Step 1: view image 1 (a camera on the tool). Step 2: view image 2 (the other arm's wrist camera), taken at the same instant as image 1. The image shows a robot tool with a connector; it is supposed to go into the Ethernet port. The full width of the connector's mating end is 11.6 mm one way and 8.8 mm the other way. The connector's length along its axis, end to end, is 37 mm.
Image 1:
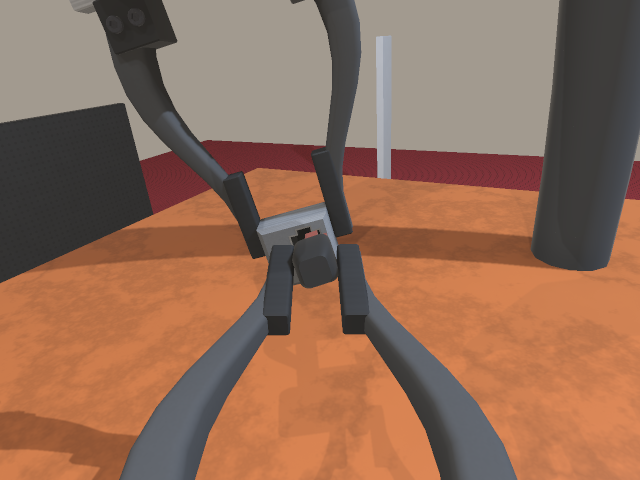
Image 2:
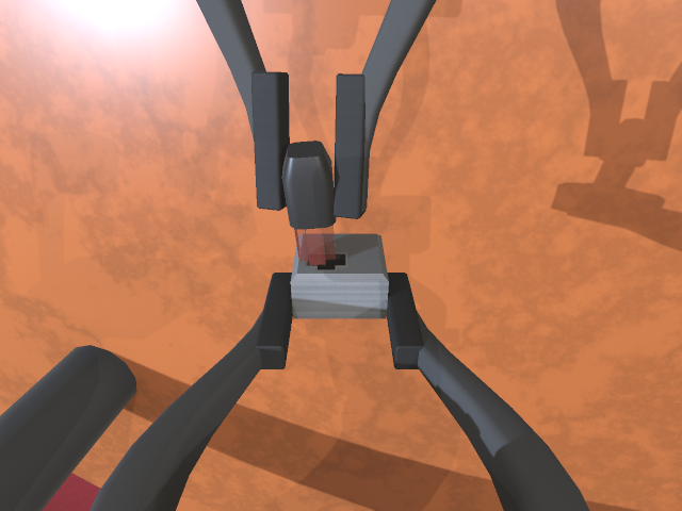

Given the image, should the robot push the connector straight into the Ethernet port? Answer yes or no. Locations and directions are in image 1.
No. Swing the connector's back end 9 degrees away from the camera, pivoting on its tip. Turn it 3 degrees clockwise, as seen from its back end. Shift the connector 0.003 m left and 0.001 m towards the camera. Then slide it straight in.
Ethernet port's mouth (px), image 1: x=307, y=241
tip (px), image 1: x=315, y=244
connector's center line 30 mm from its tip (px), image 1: x=315, y=265
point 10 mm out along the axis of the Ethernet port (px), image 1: x=306, y=251
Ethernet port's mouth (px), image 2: x=326, y=259
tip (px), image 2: x=317, y=254
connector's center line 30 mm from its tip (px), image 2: x=307, y=171
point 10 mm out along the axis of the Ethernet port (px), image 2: x=326, y=232
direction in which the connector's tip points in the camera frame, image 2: [0.06, 0.76, 0.64]
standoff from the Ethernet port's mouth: 0.001 m
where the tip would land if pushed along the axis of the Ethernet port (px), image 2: x=317, y=256
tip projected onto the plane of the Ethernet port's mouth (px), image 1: x=315, y=243
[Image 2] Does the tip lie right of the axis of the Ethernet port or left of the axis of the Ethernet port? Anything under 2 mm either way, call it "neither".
left
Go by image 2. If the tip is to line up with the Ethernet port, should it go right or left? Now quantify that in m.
right, 0.003 m
